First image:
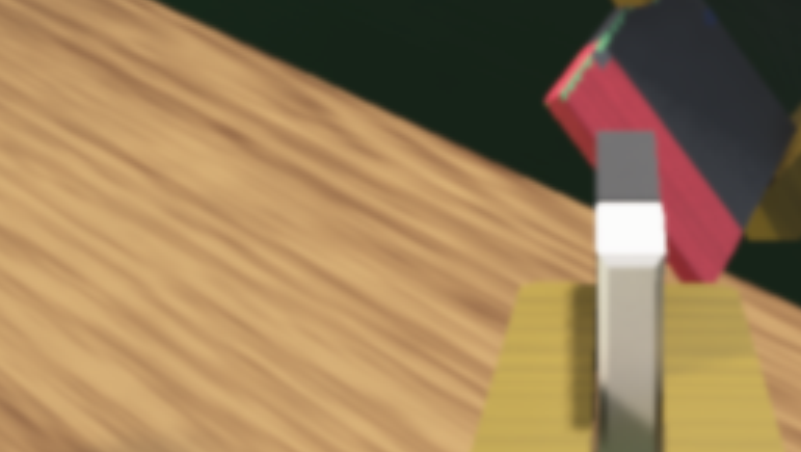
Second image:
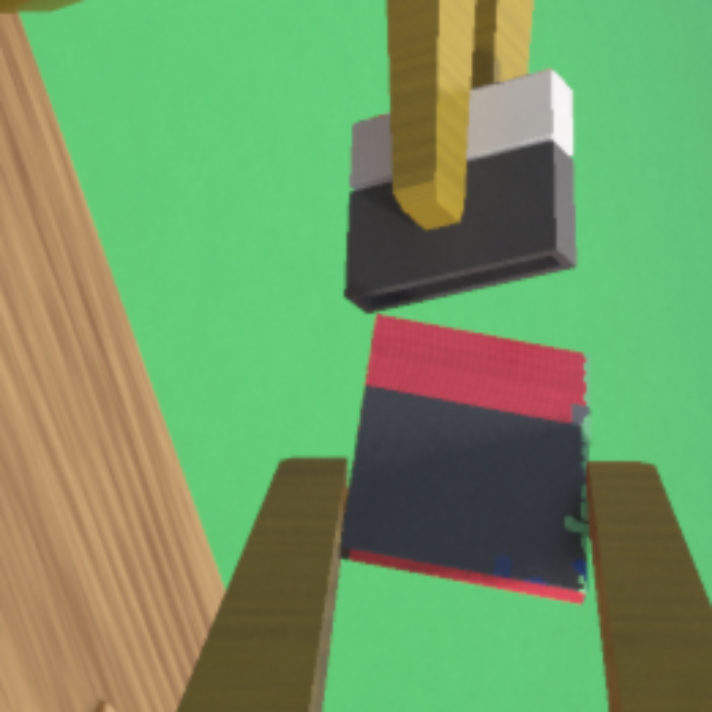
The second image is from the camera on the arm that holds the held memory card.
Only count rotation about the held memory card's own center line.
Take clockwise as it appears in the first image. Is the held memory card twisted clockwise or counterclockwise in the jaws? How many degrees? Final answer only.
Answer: counterclockwise, 10°

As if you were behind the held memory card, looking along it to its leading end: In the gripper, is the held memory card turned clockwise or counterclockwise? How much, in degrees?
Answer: clockwise, 10°

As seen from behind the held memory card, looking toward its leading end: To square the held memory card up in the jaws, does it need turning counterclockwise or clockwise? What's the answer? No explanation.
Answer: counterclockwise

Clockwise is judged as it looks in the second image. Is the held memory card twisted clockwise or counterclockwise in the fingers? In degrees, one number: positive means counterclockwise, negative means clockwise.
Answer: -10
